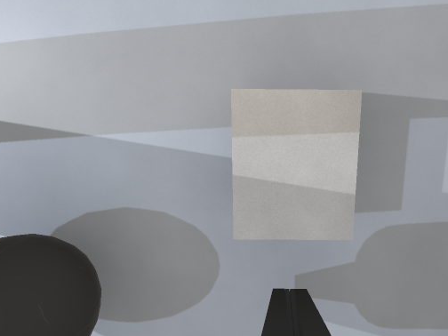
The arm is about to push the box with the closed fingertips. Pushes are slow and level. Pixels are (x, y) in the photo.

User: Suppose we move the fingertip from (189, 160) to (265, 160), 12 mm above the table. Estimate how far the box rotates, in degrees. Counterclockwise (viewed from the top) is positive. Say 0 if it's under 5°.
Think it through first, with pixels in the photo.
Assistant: In the photo, it goes mostly right.
The center of mass is at (292, 160).
The push's line passes through the center of mass.
Pushing right, through the center of mass, slides it with almost no turn.
Answer: 0
